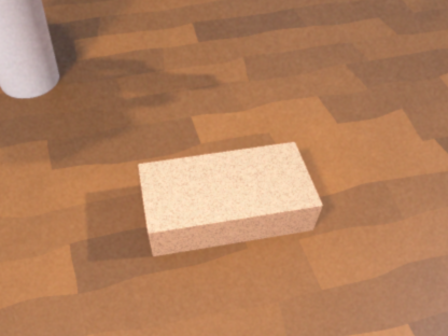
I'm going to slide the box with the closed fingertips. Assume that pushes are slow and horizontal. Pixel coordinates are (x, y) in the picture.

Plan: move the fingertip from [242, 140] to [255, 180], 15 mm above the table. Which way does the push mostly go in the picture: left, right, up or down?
down

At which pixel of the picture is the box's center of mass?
[226, 197]

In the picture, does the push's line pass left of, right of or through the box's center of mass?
Right of it

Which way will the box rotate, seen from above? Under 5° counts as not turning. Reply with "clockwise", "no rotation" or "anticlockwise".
clockwise
